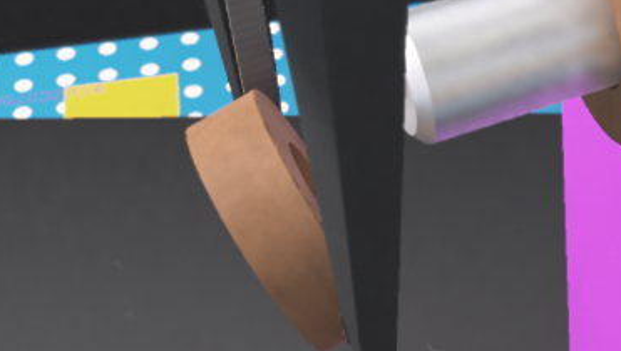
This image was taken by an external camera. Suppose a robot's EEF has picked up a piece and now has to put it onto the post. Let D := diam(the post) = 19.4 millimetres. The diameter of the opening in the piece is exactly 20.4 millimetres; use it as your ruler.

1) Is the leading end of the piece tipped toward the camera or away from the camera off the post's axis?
toward
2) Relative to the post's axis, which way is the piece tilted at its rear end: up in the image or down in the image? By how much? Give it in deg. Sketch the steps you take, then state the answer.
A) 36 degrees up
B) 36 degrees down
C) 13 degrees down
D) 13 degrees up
Leading end at [325, 201]
10 mm back along its center line: [267, 236]
If it were straight, that would be at [260, 222]
The difference has a component of 15.1 px down in the image
At about 6.82 px/mm, that's 15.1 / 6.82 = 2.2 mm
Its rear end leans asin(2.2 / 10) = 13° that way, so its leading end points up in the image
Answer: C
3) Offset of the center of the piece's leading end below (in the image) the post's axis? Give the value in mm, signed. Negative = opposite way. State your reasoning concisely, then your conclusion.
Leading end at [325, 201], post at [396, 84]
Gap along the axis ≈ 12.9 mm
Pushed straight on, it lands at [407, 175]
Its miss has a component of 90.1 px down in the image
Scale that way ≈ 6.85 px/mm
Offset = 90.1 / 6.85 = 13.2 mm
Answer: 13.2
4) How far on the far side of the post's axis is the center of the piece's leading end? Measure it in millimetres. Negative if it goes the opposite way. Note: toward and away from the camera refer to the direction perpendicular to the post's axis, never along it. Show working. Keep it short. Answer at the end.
Leading end at [325, 201], post at [396, 84]
Gap along the axis ≈ 12.9 mm
Pushed straight on, it lands at [407, 175]
Its miss has a component of 17.6 px away from the camera
Scale that way ≈ 1.45 px/mm
Offset = 17.6 / 1.45 = 12.1 mm
Answer: 12.1
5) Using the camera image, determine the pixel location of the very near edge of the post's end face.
[407, 79]
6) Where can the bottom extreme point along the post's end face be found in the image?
[413, 135]
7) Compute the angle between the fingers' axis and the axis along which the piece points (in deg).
110
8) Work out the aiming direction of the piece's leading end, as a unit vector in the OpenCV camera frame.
[0.86, -0.51, 0.03]
